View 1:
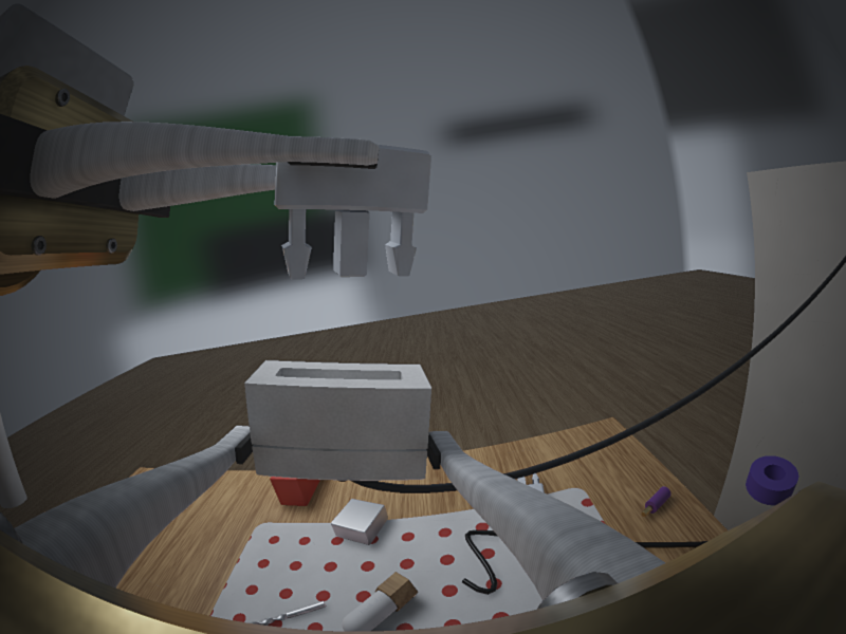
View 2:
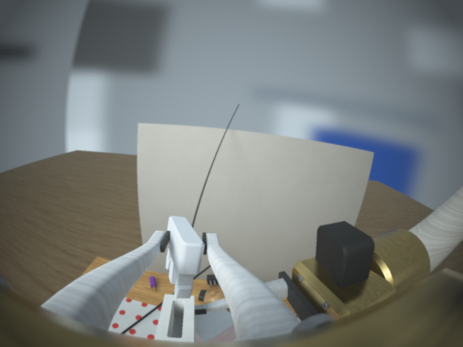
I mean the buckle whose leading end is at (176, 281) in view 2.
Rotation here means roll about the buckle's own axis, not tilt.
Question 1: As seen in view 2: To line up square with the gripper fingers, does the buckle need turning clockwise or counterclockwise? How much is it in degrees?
Clockwise, 17 deg
